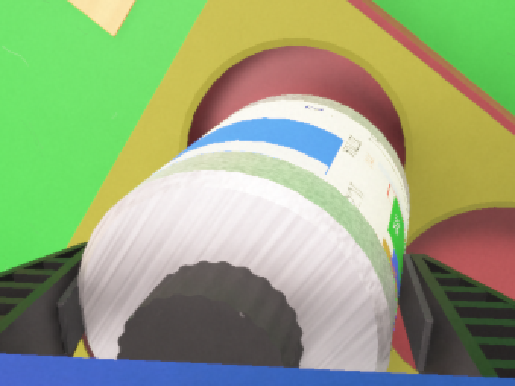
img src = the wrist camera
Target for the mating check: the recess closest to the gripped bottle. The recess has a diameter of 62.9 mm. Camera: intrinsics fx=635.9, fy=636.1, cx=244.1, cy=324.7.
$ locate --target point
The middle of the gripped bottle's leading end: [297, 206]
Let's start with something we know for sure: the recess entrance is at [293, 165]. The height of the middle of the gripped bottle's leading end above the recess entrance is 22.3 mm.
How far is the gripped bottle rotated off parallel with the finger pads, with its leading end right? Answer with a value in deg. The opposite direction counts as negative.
+11
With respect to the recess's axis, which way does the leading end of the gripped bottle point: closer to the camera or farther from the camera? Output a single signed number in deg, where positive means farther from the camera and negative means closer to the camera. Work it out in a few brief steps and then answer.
If it were straight, the gripped bottle would be seen about 20° from end-on
It's seen about 22° from end-on
Its rear end leans 22 - 20 = 2° farther from the camera, so its leading end points closer to the camera
Answer: -2
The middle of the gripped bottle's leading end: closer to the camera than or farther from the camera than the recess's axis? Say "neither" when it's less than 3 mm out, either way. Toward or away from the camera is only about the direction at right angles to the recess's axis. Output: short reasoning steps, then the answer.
Leading end at [297, 206], recess at [293, 165]
Gap along the axis ≈ 22.3 mm
Pushed straight in, it lands at [303, 181]
Its miss has a component of 13.1 px farther from the camera
Scale that way ≈ 3.43 px/mm
Offset = 13.1 / 3.43 = 3.8 mm
Answer: farther
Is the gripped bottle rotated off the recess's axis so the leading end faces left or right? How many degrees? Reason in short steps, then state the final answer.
Leading end at [297, 206]
50 mm back along its center line: [247, 292]
If it were straight, that would be at [279, 294]
The difference has a component of 31.2 px left
At about 5.2 px/mm, that's 31.2 / 5.2 = 6.0 mm
Its rear end leans asin(6.0 / 50) = 7° that way, so its leading end points right
Answer: right, 7 degrees
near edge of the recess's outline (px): [320, 48]
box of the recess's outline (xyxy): [186, 46, 405, 265]
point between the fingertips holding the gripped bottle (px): [252, 270]
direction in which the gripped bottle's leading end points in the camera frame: [0.26, -0.49, 0.83]
